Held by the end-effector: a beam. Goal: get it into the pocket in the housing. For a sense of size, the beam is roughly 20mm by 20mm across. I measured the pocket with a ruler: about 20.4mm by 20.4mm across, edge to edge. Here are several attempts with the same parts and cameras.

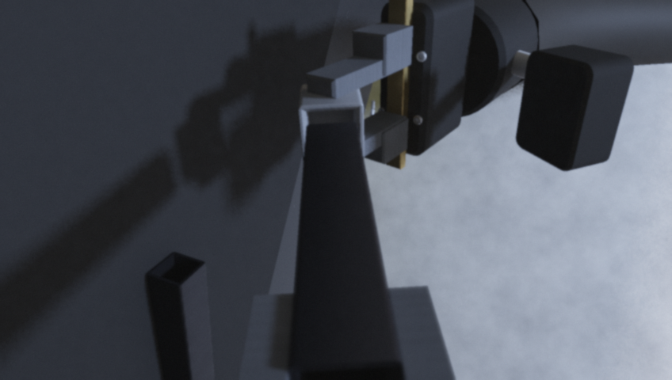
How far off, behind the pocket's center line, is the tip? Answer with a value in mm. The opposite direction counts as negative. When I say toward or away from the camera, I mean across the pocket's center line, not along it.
0.0
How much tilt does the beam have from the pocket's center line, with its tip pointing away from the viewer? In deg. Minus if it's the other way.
0
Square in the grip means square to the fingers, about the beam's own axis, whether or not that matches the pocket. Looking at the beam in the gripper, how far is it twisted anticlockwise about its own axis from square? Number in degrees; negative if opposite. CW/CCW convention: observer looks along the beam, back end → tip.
0
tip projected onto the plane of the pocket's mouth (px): (332, 134)
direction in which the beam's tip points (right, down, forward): [-0.03, -0.52, 0.85]

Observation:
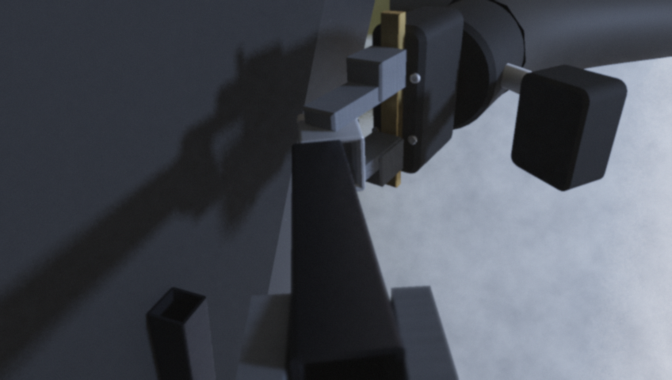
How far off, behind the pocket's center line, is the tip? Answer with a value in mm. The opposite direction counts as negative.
-3.7
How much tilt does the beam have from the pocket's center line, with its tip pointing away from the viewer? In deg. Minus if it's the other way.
6
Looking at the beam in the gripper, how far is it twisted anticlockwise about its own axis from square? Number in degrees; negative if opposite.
0
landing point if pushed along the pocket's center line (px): (318, 162)
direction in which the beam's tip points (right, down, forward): [-0.09, -0.44, 0.89]

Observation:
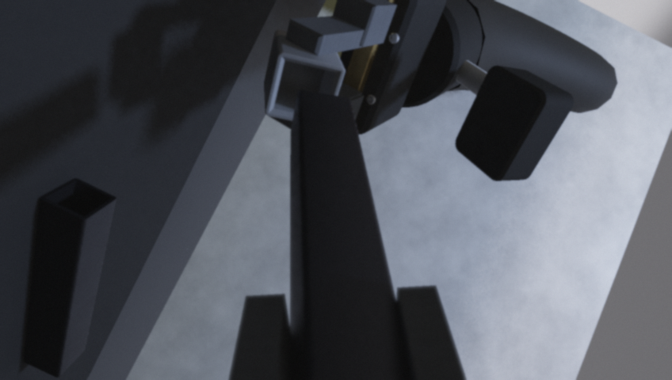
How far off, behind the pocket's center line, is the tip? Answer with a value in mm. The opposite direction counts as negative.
5.5
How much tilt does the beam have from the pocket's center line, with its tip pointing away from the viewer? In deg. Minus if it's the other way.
-2
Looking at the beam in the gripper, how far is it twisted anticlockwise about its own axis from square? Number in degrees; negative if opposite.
-15
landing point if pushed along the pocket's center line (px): (316, 102)
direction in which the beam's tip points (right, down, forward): [-0.08, -0.64, 0.76]

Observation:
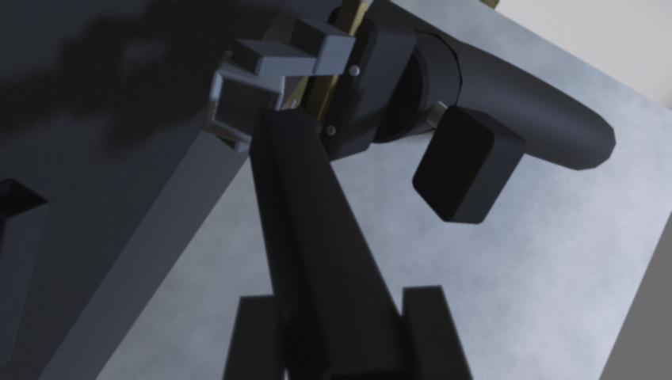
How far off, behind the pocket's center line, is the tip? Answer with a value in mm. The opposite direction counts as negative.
2.7
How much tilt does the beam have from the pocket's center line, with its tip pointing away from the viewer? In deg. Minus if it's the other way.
-1
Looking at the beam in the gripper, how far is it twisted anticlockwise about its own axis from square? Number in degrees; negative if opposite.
-21
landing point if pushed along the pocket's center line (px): (279, 126)
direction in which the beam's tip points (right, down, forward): [-0.25, -0.57, 0.78]

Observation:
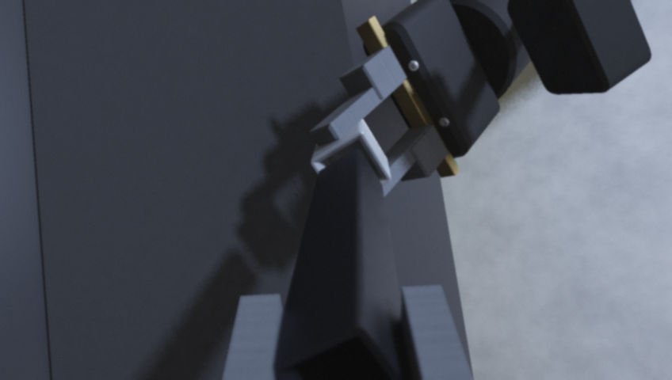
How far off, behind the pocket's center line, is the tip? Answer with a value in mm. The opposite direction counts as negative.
0.0
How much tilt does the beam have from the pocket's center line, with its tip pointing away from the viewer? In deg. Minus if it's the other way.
0
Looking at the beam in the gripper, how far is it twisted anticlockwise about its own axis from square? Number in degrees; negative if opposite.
29
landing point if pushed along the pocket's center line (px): (350, 171)
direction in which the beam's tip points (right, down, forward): [0.05, -0.37, 0.93]

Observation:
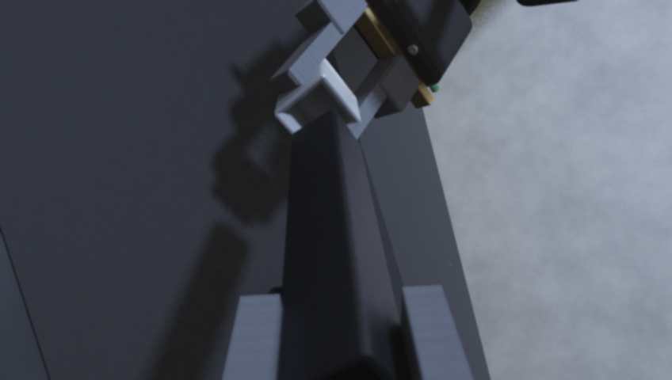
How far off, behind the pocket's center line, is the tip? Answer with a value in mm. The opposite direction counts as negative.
4.4
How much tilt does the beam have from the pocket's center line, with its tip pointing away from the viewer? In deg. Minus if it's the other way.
-2
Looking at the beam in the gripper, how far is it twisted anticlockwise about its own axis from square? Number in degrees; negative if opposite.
30
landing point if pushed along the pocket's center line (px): (326, 128)
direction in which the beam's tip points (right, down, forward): [-0.06, -0.55, 0.83]

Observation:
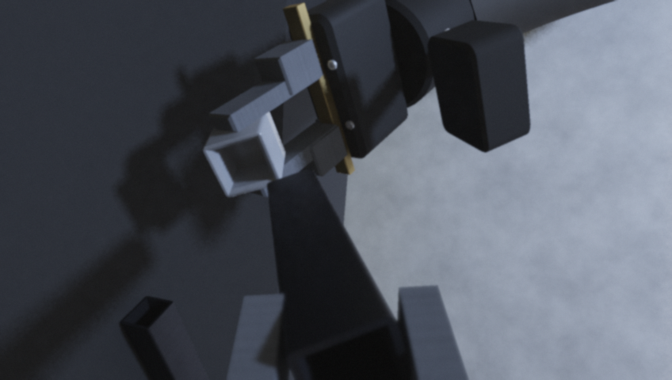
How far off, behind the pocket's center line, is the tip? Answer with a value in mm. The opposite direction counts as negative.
0.7
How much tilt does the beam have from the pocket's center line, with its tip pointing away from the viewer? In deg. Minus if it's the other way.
17
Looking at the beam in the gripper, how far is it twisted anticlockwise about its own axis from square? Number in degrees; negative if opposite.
14
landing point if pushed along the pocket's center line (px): (298, 179)
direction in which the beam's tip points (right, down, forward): [-0.19, -0.29, 0.94]

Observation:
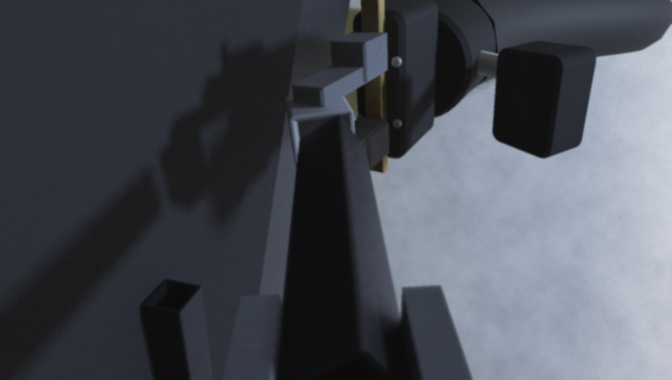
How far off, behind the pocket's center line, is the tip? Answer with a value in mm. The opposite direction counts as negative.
-2.4
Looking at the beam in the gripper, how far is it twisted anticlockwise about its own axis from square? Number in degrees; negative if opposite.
31
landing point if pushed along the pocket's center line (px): (328, 135)
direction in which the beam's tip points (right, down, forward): [-0.03, -0.52, 0.85]
